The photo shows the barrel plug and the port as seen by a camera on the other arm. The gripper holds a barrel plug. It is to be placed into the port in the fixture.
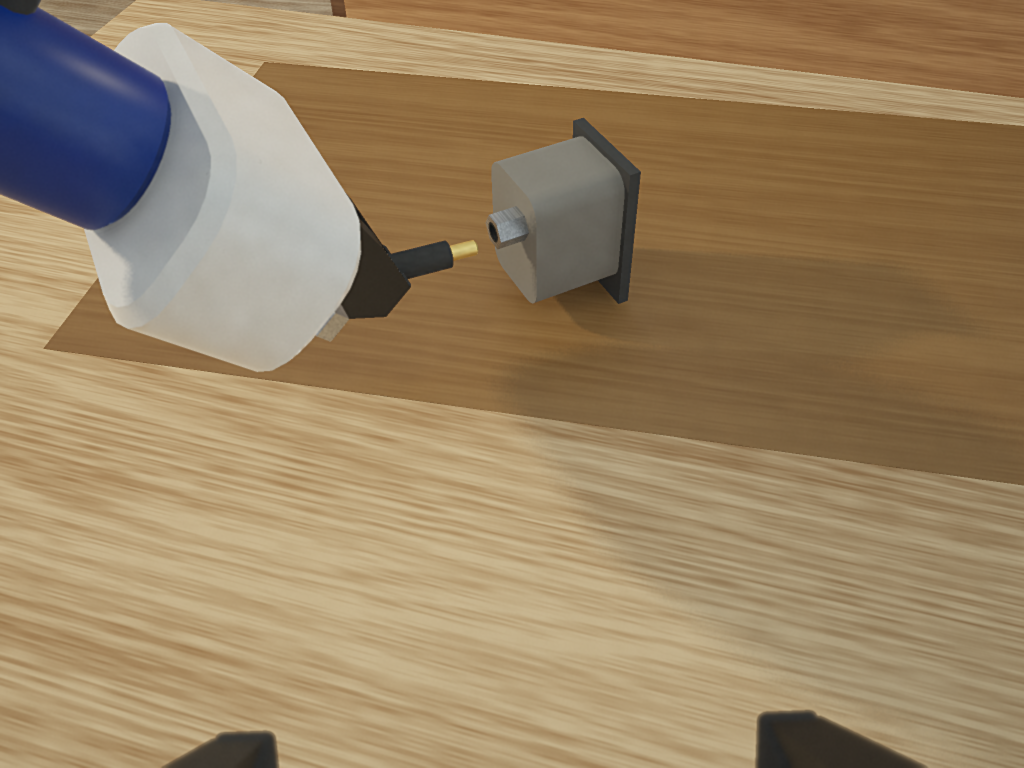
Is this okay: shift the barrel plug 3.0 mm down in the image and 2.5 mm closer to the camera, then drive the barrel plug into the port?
Not yet. That move goes the wrong way. Tilt the barrel plug's back end 3.9° down in the image and 3.5° farther from the camera, pivoting on its leading end. Move the barrel plug 3.0 mm up in the image and 2.5 mm closer to the camera. Then slide it straight in.

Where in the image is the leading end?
(476, 247)

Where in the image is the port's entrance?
(493, 232)

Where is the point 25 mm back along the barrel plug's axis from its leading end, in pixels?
(410, 263)

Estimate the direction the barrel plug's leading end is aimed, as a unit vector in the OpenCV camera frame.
[0.89, -0.28, 0.36]

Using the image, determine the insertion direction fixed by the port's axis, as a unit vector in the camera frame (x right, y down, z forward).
[0.89, -0.34, 0.29]

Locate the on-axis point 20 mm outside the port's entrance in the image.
(441, 249)

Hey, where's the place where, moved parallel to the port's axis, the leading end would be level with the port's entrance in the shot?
(493, 241)

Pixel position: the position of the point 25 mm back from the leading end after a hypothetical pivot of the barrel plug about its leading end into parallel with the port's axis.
(411, 268)
